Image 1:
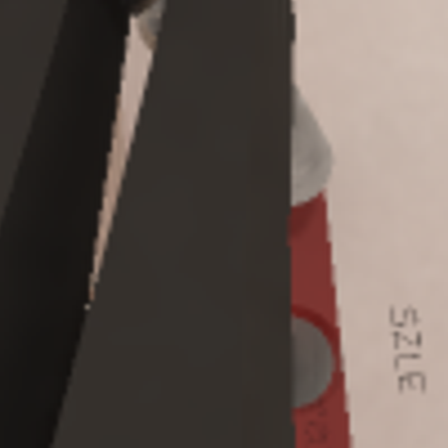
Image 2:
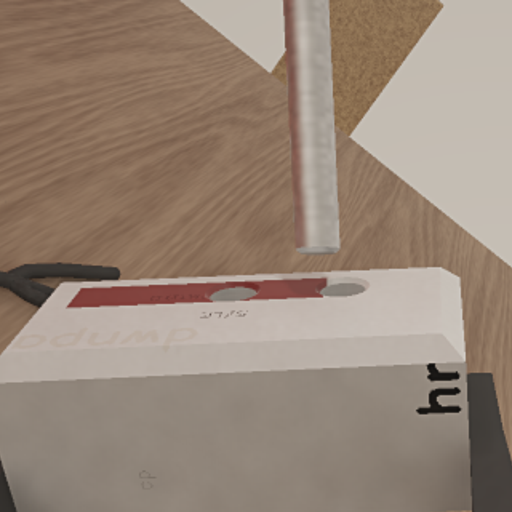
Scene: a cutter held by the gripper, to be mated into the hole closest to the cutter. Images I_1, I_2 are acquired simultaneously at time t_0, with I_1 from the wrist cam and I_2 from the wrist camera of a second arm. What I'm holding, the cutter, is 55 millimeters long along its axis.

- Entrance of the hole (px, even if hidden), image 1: x=268, y=142
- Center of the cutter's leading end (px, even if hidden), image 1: x=289, y=164
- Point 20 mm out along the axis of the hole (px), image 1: x=392, y=14
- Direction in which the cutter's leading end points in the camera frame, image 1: [-0.03, 0.26, 0.97]
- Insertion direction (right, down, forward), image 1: [-0.44, 0.28, 0.85]
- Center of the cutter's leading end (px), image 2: x=318, y=253
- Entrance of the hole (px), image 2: x=342, y=286
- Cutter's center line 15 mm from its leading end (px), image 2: x=310, y=93
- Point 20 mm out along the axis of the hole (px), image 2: x=320, y=73
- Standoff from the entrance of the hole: 3.5 mm
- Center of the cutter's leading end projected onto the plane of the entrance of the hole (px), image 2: x=321, y=287
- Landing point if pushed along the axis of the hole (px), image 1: x=269, y=183
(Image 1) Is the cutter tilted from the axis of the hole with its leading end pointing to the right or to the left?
Right
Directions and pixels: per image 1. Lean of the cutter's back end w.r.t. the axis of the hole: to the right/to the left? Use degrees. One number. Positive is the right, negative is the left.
-24
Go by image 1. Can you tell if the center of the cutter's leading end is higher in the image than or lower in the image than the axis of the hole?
Lower
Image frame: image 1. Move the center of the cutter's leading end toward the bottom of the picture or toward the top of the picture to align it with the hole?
Up
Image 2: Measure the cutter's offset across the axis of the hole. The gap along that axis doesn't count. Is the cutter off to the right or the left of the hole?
It's off to the left.
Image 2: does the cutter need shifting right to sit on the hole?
yes
